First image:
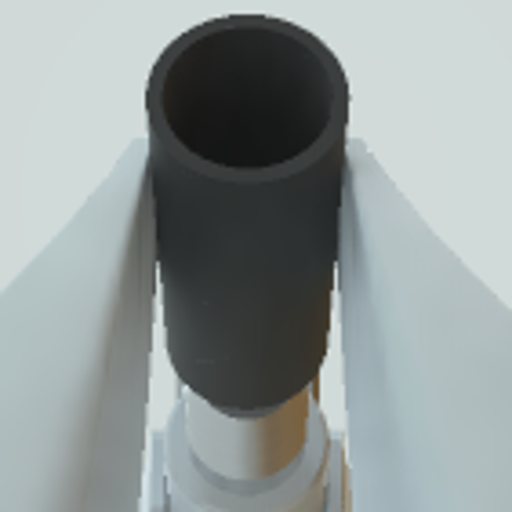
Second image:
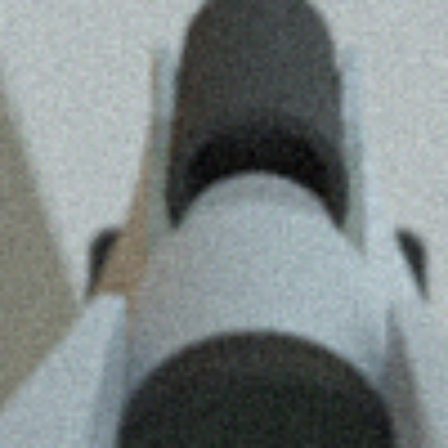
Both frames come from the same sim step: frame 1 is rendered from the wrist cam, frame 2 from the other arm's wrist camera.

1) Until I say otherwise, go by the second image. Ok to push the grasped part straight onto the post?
Yes. It's lined up and straight, so push it straight on.
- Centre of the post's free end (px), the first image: (247,373)
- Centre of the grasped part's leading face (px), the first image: (247,336)
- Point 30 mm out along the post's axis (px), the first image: (247,225)
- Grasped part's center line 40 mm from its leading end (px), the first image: (247,108)
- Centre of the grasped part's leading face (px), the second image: (257,197)
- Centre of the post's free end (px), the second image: (257,233)
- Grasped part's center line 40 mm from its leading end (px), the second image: (258,61)
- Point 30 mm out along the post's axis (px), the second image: (257,119)
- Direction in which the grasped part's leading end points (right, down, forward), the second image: [0.02, 0.41, -0.91]
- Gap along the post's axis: 8.2 mm
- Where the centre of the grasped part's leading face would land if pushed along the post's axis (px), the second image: (257,231)
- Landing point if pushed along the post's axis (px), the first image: (247,372)
